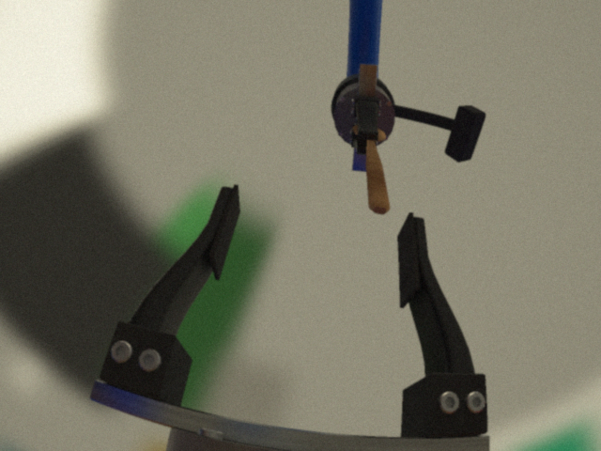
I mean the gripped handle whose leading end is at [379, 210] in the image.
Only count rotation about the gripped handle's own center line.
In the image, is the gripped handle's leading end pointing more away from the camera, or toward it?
Toward
